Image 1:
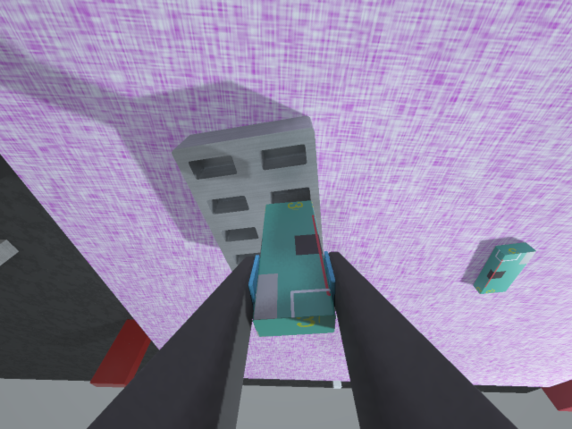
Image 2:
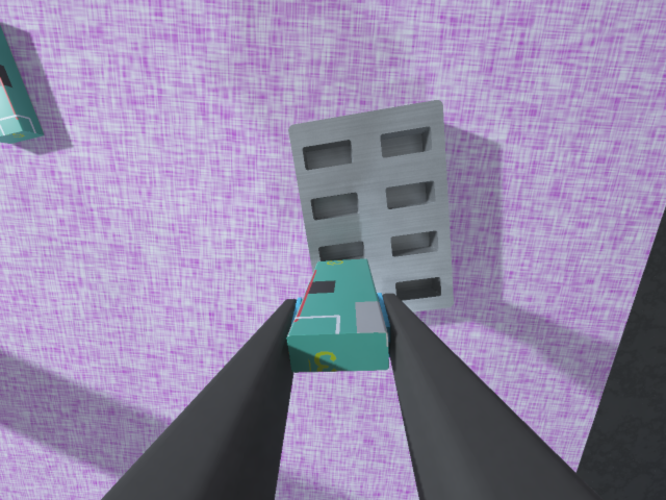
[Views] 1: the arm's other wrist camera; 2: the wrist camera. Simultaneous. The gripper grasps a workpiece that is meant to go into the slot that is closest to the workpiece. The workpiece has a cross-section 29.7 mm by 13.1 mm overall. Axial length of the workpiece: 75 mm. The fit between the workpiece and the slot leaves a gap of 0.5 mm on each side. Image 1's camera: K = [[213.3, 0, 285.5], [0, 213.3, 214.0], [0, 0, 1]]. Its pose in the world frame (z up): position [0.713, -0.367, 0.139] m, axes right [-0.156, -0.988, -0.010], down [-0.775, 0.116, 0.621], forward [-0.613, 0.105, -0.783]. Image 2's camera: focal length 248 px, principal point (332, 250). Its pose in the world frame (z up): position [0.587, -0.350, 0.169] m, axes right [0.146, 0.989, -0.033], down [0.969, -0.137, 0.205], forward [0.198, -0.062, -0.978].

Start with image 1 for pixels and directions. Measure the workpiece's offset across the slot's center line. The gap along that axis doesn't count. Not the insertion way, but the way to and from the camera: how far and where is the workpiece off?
5.0 mm too close to the camera

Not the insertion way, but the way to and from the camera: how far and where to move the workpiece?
5.0 mm farther from the camera

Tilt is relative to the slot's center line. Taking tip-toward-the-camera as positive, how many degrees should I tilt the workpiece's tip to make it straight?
2 degrees

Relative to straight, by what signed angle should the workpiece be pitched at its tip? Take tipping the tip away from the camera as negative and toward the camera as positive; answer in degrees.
+2°

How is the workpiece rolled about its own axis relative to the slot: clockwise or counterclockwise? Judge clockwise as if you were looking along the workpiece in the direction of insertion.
clockwise

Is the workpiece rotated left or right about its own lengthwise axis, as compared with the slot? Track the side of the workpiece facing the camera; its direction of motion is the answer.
right
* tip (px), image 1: (289, 210)
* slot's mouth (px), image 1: (290, 197)
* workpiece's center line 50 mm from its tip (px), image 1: (292, 272)
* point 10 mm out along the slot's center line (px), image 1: (290, 205)
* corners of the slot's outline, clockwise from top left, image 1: (268, 192), (309, 186), (311, 202), (271, 207)
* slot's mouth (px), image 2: (342, 253)
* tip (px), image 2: (342, 270)
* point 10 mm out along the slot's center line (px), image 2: (342, 257)
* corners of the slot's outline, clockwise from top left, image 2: (318, 246), (363, 240), (365, 260), (321, 266)
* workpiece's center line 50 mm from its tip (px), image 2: (340, 312)
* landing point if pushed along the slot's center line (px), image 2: (342, 261)
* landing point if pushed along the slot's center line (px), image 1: (289, 191)

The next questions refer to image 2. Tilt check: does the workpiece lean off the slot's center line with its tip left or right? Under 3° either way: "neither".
neither

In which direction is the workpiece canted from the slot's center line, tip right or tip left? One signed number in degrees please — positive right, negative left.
1
